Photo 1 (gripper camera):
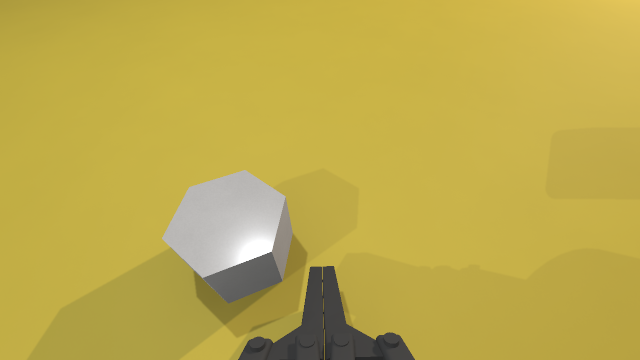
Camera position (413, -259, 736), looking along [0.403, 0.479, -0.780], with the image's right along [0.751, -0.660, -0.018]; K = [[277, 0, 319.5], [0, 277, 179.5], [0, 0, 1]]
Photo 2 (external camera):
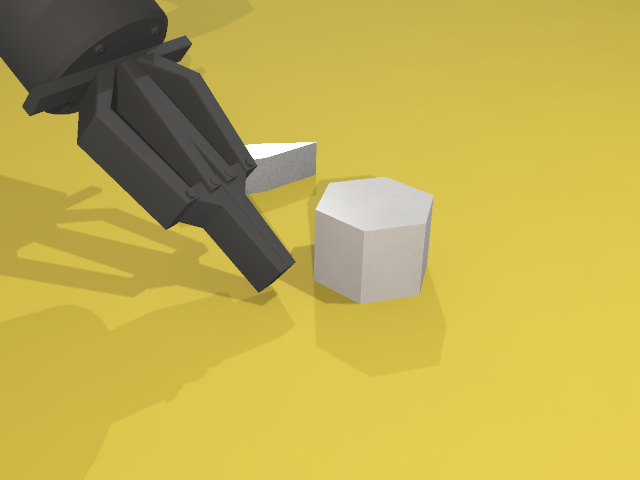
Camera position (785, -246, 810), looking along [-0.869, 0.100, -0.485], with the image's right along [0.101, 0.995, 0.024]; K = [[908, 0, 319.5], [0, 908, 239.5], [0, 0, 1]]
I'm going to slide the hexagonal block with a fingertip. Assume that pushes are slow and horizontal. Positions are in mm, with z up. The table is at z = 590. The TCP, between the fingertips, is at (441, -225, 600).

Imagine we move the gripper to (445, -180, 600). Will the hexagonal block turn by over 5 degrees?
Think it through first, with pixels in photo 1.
The push goes from (322, 284) to (274, 219).
In photo 1, it goes mostly up.
The center of mass is at (236, 235). Projected to the push's height, it's at (241, 242).
The push's line passes right of the center of mass.
Pushing up, right of the center of mass, turns it counterclockwise.
Answer: Yes.
